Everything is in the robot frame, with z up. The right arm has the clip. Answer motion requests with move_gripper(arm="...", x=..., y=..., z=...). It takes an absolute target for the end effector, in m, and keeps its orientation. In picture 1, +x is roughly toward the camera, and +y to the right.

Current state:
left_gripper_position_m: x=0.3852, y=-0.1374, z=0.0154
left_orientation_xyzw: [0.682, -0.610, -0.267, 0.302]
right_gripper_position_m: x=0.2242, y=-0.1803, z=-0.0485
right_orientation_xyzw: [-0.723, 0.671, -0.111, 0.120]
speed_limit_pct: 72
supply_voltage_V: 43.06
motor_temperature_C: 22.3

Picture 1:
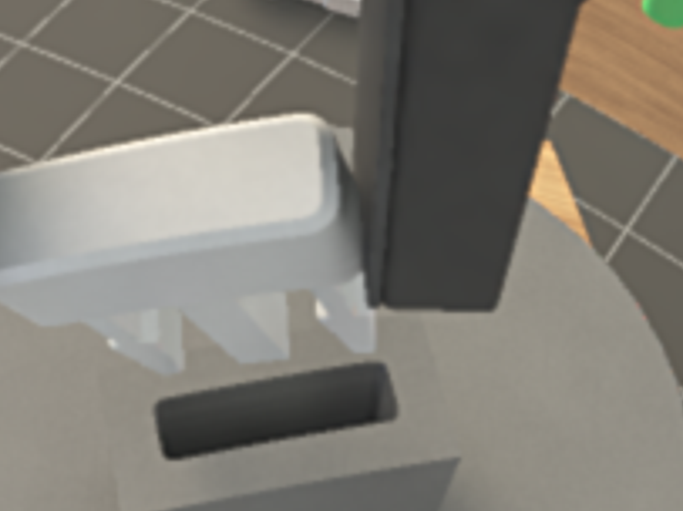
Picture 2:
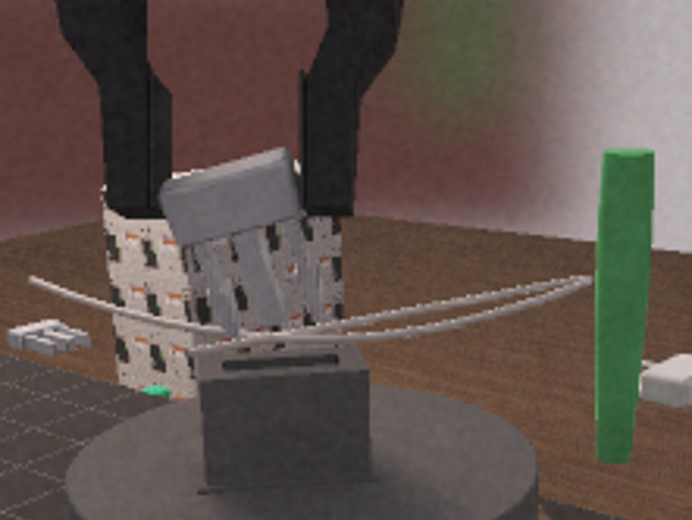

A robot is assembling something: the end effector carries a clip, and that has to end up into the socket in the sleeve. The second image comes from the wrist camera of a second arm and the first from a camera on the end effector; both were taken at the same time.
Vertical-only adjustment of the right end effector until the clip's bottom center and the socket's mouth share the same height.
move_gripper(arm="right", x=0.2242, y=-0.1803, z=-0.0578)
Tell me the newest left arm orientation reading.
[0.682, -0.610, -0.267, 0.302]
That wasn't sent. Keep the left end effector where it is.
move_gripper(arm="left", x=0.3852, y=-0.1374, z=0.0154)
